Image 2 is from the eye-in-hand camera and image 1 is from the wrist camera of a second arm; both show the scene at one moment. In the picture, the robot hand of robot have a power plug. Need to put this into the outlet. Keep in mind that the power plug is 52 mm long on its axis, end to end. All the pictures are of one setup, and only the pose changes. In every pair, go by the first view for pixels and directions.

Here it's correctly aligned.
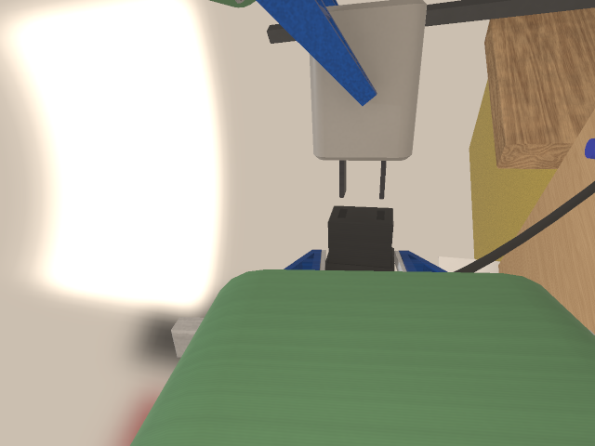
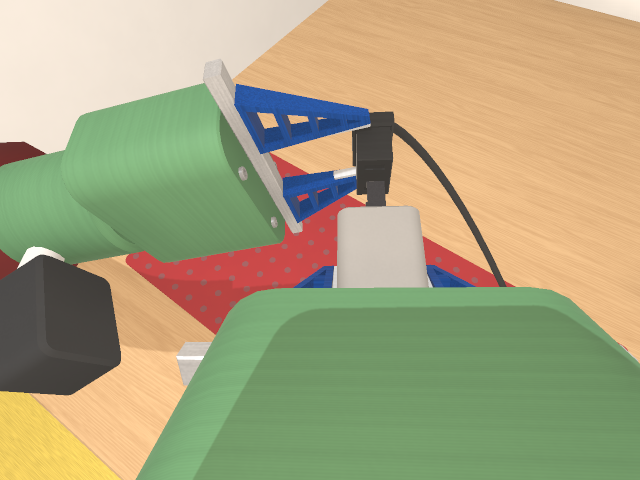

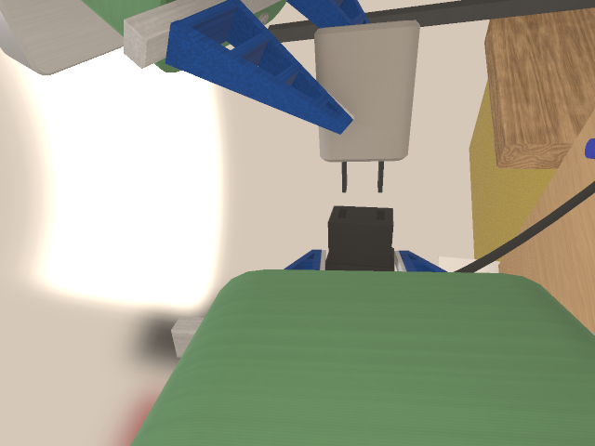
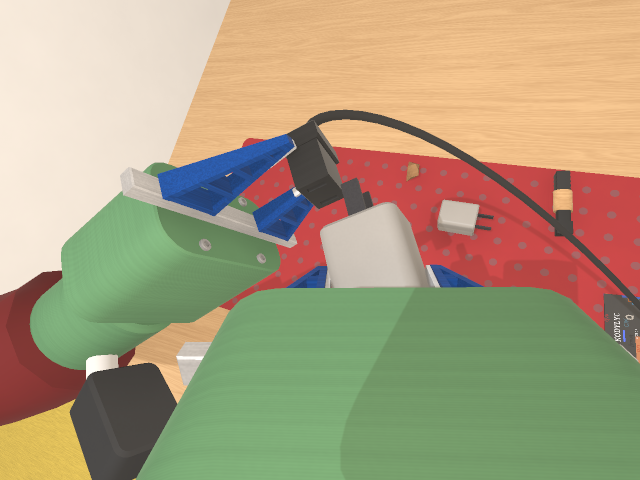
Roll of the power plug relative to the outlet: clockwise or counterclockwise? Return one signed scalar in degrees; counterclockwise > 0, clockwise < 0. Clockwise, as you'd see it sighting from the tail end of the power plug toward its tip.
+4
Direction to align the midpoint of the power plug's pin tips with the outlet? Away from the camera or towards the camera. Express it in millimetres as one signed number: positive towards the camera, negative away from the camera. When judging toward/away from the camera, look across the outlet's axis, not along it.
+12.5
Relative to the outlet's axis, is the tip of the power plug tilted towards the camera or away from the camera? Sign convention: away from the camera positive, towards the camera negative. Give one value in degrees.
+4
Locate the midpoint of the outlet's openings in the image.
(361, 214)
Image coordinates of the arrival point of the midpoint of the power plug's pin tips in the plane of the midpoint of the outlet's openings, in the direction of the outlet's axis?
(361, 199)
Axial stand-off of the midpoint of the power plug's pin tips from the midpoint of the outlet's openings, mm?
4.1 mm
